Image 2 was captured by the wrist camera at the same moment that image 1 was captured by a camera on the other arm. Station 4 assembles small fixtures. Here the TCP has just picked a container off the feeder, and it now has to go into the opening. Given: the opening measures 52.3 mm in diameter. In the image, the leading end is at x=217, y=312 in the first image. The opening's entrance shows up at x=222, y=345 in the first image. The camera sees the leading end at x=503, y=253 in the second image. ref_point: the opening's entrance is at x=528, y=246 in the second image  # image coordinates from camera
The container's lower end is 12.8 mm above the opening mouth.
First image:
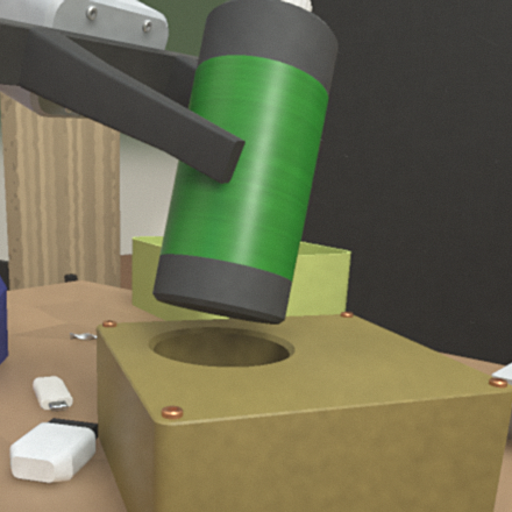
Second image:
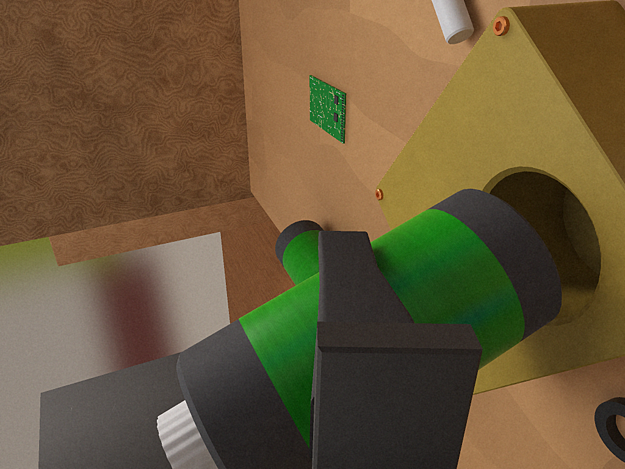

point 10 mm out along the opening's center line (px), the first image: x=223, y=319
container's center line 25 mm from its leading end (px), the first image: x=230, y=247
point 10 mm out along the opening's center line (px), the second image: x=505, y=253
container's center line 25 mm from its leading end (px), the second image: x=443, y=290
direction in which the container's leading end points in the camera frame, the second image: [0.86, -0.48, 0.19]
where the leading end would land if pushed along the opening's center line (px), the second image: x=532, y=245
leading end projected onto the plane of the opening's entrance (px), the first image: x=216, y=345
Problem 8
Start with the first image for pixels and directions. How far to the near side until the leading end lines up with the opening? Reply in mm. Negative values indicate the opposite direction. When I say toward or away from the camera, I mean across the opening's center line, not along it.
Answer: -0.4
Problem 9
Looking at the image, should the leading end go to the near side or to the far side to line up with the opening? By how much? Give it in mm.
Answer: 0.4 mm to the far side
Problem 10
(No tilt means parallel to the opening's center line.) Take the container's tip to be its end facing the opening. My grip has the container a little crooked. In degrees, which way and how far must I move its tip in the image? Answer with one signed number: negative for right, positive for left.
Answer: -9°
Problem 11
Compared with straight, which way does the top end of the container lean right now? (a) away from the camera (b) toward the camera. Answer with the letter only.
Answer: a
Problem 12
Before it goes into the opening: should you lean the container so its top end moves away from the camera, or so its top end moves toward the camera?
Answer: toward
